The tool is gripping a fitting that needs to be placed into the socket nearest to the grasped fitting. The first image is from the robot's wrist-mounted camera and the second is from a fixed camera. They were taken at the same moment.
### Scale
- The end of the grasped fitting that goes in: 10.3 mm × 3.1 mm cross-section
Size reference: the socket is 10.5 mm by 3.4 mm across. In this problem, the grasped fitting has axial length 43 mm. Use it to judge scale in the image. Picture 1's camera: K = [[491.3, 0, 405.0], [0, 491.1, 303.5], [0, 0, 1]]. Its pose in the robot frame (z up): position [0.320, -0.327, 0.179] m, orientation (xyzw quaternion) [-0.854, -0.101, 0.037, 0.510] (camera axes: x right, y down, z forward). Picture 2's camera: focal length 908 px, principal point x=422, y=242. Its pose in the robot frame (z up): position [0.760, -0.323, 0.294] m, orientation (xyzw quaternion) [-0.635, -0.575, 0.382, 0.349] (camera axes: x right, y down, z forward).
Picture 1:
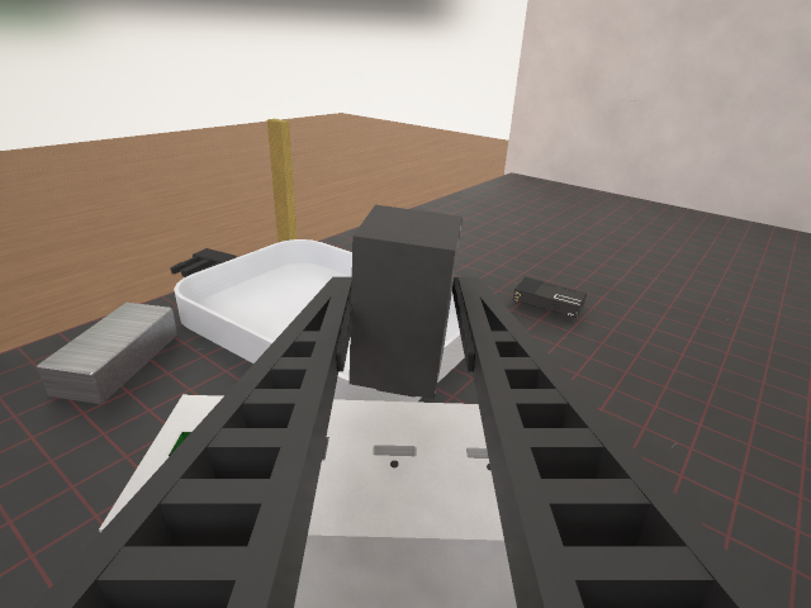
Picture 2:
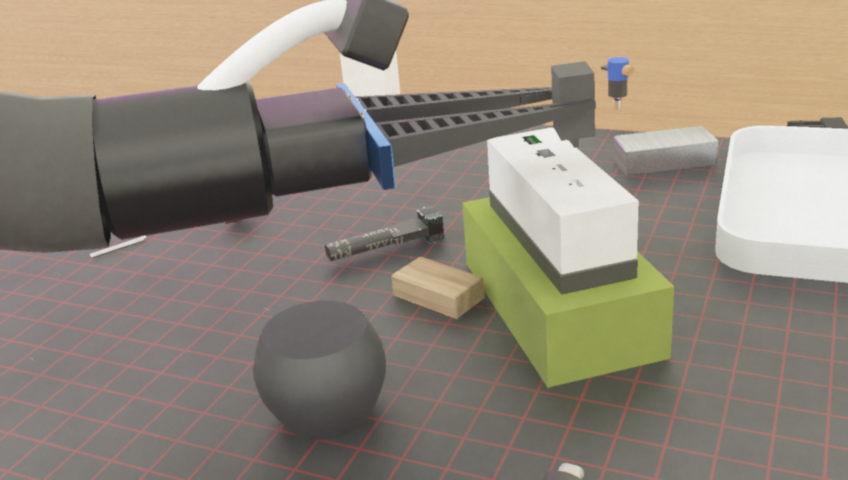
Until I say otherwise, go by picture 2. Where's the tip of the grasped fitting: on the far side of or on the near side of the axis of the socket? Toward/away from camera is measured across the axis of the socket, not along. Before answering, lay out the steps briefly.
Picture 2: tip at x=574, y=144, socket at x=561, y=167
Picture 1: tip at x=397, y=390, socket at x=394, y=450
Let g be the gap along the axis, d the offset away from picture 2's camera, and s the offset to the right in picture 2
s ≈ 7.0 mm
In picture 2 it looks 12.6 mm out along the axis: 0.92 g + 0.4 d = 12.6
In picture 1 it looks -0.1 mm across the axis (right is positive): -0.93 d + 0.38 s = -0.1
Solving: g = 12.4 mm, d = 3.0 mm
Answer: Far side
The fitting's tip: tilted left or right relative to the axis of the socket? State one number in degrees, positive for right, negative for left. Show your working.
Tip at x=574, y=144
30 mm back along its center line: x=572, y=92
If it were straight, that would be at x=573, y=91
The difference has a component of 1.0 px left
At about 1.91 px/mm, that's 1.0 / 1.91 = 0.5 mm
Its upper end leans asin(0.5 / 30) = 1° that way, so its tip points right
Answer: 1
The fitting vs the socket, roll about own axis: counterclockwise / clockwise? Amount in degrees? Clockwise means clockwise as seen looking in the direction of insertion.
Clockwise, 10°
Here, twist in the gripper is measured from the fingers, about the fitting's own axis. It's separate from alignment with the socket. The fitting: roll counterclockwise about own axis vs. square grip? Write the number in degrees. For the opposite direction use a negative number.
-10
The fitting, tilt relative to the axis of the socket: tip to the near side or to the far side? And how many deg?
Far side, 3°
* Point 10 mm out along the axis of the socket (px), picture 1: x=396, y=419
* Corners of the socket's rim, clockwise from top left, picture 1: x=373, y=444, x=416, y=446, x=416, y=456, x=372, y=455
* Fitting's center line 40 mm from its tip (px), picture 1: x=410, y=238
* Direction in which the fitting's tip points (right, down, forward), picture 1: [-0.08, 0.86, 0.51]
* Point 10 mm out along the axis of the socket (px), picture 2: x=561, y=150
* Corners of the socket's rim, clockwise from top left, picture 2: x=555, y=164, x=560, y=163, x=568, y=170, x=562, y=171
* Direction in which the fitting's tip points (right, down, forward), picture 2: [0.11, 0.86, 0.50]
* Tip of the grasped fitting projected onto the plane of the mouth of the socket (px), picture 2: x=574, y=165
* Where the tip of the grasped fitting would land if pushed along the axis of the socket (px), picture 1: x=395, y=428
